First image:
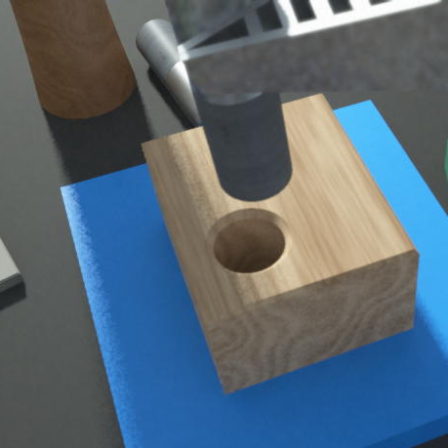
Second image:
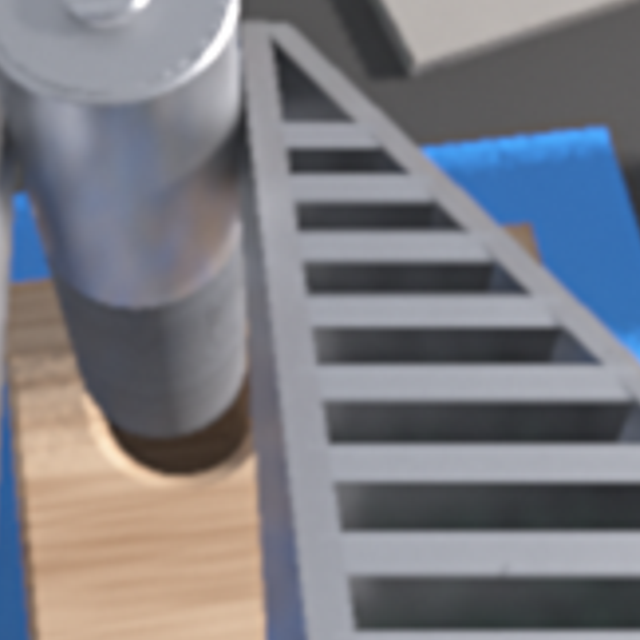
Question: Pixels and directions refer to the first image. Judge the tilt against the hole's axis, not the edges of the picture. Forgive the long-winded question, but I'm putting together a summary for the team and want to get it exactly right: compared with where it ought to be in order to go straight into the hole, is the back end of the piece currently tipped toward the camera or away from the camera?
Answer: Toward

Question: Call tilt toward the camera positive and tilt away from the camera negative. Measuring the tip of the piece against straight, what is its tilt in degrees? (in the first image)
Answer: -5°

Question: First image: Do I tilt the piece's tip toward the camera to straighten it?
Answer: Yes.

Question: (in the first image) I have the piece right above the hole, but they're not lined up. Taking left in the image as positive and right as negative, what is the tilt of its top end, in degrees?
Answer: 3°

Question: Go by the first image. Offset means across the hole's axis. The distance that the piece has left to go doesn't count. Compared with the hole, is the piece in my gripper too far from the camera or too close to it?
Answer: It's too close to the camera.

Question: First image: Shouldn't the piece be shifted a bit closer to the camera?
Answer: No

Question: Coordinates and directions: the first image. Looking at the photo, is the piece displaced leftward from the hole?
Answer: No

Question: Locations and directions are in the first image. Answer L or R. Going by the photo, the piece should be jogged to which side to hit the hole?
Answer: L
